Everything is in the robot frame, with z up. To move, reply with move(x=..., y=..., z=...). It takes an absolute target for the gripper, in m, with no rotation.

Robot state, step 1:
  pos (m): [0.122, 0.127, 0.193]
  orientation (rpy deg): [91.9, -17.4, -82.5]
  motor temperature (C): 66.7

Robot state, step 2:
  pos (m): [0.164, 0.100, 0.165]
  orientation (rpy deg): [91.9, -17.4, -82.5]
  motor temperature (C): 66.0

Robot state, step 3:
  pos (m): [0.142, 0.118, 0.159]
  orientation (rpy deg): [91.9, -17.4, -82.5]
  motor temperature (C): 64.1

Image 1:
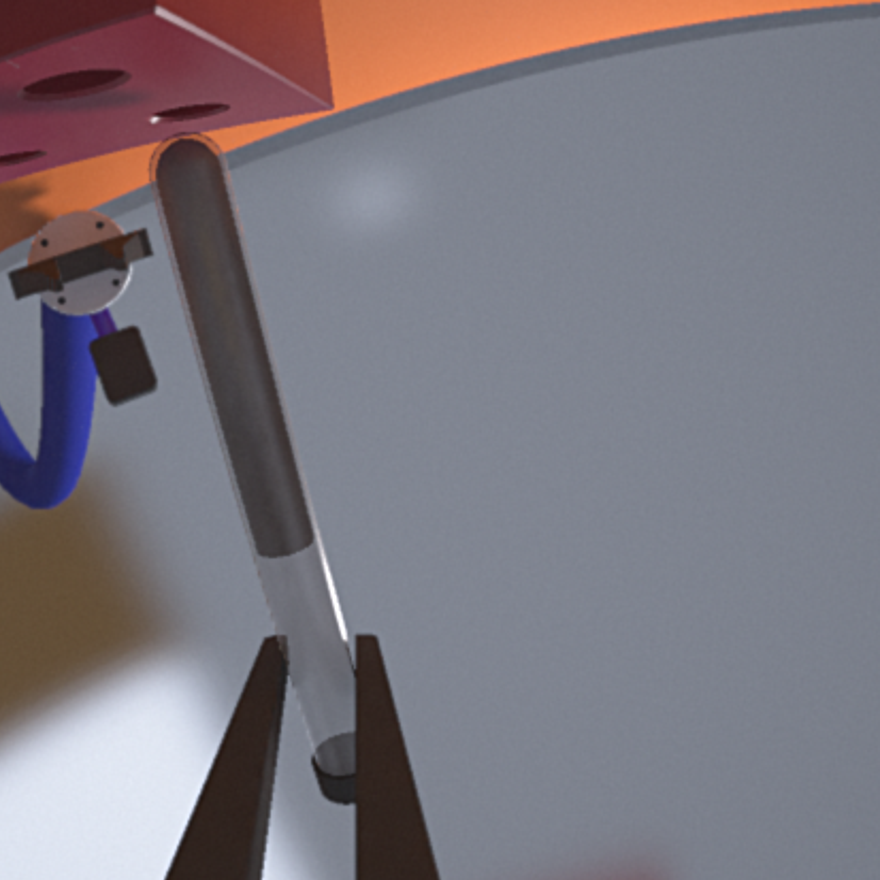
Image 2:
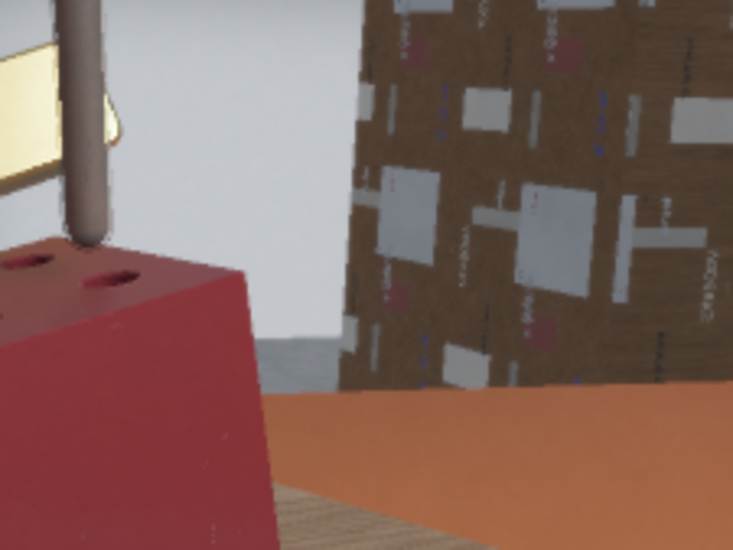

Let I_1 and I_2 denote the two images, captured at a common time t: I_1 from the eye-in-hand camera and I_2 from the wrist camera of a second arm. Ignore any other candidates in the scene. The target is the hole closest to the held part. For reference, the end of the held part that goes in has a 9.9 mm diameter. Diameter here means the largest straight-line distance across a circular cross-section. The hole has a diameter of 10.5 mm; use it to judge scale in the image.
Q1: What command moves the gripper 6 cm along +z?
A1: move(x=0.142, y=0.118, z=0.219)
